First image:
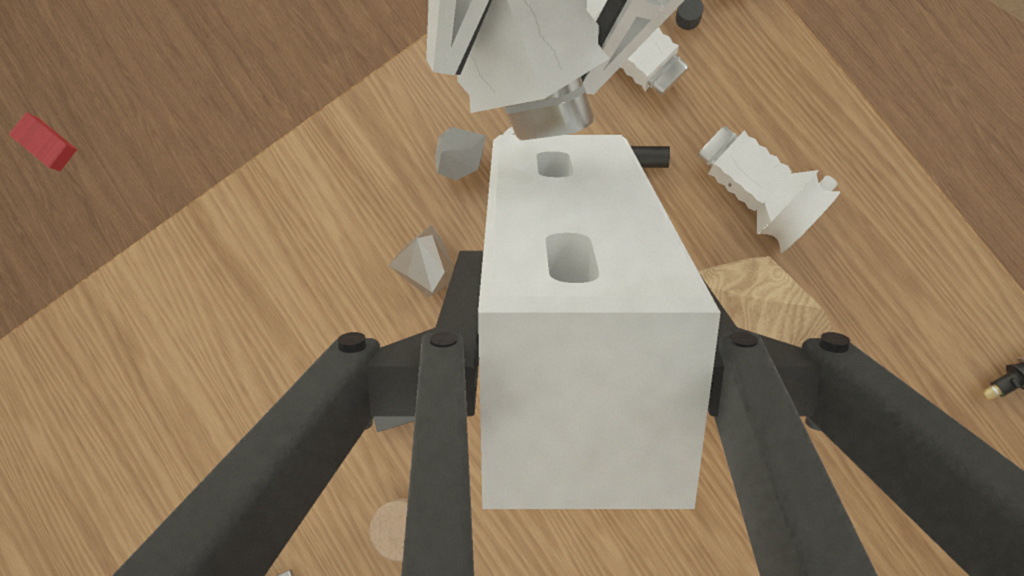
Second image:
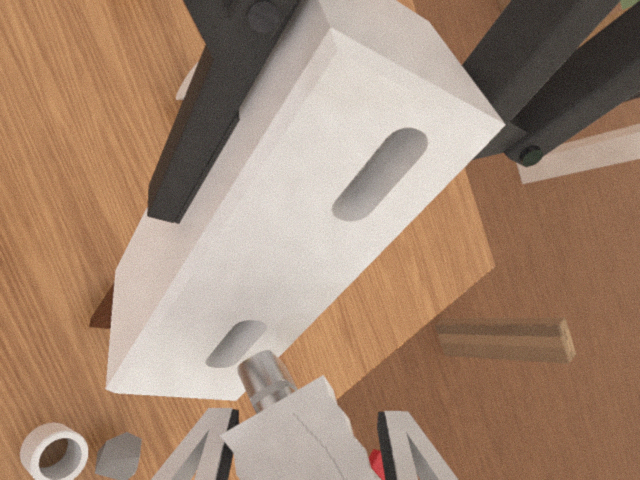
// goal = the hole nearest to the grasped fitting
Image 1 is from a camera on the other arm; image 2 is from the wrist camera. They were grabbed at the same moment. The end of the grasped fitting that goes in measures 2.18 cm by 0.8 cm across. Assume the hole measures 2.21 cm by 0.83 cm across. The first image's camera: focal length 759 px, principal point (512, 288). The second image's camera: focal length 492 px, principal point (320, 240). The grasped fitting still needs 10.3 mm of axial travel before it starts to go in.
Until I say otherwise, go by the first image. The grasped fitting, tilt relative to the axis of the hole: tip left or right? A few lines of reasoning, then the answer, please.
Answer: Tip at (555, 130)
20 mm back along its center line: (522, 43)
If it were straight, that would be at (557, 36)
The difference has a component of 34.9 px left
At about 4.72 px/mm, that's 34.9 / 4.72 = 7.4 mm
Its tail end leans asin(7.4 / 20) = 22° that way, so its tip points right
So: Right
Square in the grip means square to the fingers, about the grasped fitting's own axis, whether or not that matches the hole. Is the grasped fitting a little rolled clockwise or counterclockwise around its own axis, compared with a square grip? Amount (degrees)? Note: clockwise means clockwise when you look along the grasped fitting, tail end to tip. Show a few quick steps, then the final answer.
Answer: Across its tip, its midline runs from (544, 137) to (565, 123)
Square in the fingers, that would run from (542, 137) to (567, 123)
So it's rolled about 8° counterclockwise
So: Counterclockwise, 8 degrees
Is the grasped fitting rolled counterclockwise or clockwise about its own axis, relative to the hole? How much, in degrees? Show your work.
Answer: Across its tip, its midline runs from (544, 137) to (565, 123)
Matched to the hole, that would run from (539, 136) to (571, 124)
So it's rolled about 45° counterclockwise
So: Counterclockwise, 45 degrees
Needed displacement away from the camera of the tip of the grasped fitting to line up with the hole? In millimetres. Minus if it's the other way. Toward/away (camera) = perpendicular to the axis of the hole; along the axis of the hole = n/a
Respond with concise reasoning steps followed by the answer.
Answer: The first image: tip at (555, 130), hole at (554, 163)
The second image: tip at (261, 365), hole at (235, 345)
Let g be the gap along the axis, d the offset away from the first image's camera, and s the offset to the right in the first image
s ≈ 0.0 mm
In the first image it looks 7.3 mm out along the axis: 0.96 g + 0.28 d = 7.3
In the second image it looks 5.1 mm across the axis (right is positive): -0.52 d - 0.85 s = 5.1
Solving: g = 10.5 mm, d = -9.8 mm
So: 9.8
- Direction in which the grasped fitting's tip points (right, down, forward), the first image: [0.37, 0.85, 0.38]
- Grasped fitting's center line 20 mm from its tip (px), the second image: (305, 454)
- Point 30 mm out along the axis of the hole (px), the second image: (248, 477)
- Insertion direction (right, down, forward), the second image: [-0.20, -0.74, 0.64]
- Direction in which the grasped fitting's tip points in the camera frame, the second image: [-0.48, -0.78, 0.39]
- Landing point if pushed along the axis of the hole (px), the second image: (255, 324)
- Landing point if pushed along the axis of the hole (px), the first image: (554, 175)
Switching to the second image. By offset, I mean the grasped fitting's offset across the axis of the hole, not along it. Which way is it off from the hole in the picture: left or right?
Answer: Right
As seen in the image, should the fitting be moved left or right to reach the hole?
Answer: Left
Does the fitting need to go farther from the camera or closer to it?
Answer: Farther from the camera, by 8.1 mm.
